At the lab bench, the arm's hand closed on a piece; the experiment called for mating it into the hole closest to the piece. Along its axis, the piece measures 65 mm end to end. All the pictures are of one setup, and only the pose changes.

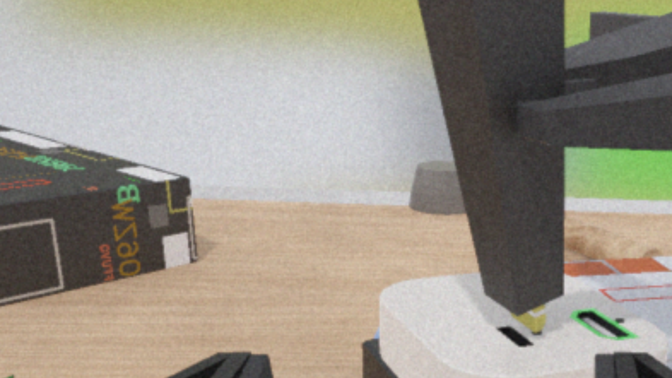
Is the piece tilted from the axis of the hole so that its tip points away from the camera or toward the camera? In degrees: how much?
away, 12°
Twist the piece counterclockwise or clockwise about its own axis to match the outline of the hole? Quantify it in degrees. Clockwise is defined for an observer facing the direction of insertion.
clockwise, 8°
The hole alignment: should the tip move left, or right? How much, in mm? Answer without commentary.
left, 2.2 mm
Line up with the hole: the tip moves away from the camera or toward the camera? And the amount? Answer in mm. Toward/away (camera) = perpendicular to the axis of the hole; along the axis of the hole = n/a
toward, 0.7 mm
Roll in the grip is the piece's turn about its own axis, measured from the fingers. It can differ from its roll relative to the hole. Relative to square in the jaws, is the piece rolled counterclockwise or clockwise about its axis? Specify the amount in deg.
0°
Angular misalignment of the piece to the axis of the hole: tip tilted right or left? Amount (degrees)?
right, 8°
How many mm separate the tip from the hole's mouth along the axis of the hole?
2.5 mm

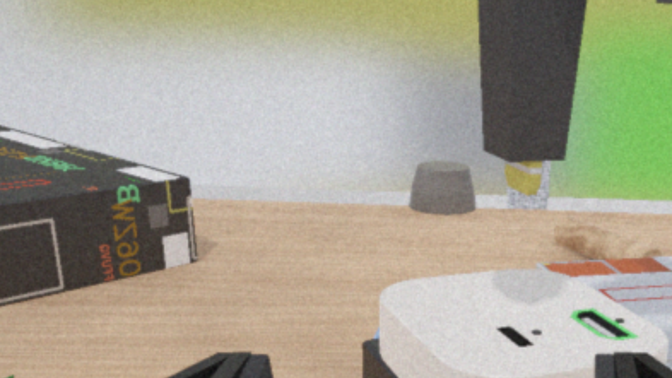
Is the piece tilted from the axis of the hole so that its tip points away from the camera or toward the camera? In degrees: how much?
0°
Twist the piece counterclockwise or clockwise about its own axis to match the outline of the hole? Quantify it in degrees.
0°
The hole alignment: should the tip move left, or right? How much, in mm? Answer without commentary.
0.0 mm
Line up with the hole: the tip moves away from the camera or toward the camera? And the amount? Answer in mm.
0.0 mm
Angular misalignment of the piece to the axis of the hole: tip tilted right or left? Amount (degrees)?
0°
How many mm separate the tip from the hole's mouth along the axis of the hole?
26.6 mm

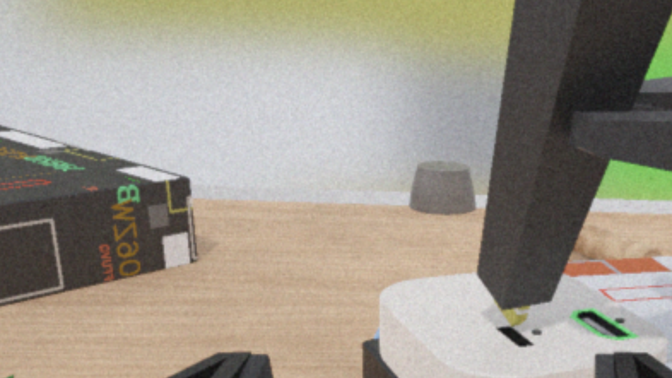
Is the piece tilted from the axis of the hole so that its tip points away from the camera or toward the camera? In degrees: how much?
away, 19°
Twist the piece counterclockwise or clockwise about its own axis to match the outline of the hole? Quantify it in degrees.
clockwise, 5°
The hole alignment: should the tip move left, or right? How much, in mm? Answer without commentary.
right, 1.6 mm
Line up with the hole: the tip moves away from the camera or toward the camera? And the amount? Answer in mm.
toward, 3.9 mm
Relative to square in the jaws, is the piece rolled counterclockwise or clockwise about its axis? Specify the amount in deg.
counterclockwise, 7°
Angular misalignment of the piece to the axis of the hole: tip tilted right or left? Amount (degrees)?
left, 10°
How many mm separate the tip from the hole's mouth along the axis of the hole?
3.0 mm
